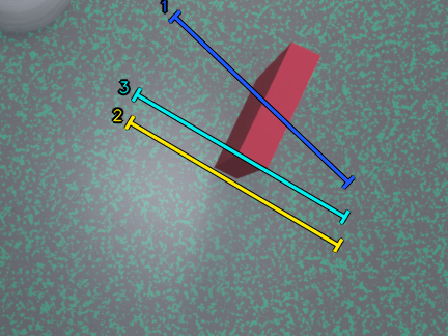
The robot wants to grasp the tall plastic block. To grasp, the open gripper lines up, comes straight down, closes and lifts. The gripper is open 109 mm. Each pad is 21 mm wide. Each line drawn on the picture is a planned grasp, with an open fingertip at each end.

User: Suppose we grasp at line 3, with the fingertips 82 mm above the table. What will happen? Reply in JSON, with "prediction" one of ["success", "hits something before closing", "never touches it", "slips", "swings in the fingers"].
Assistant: {"prediction": "success"}
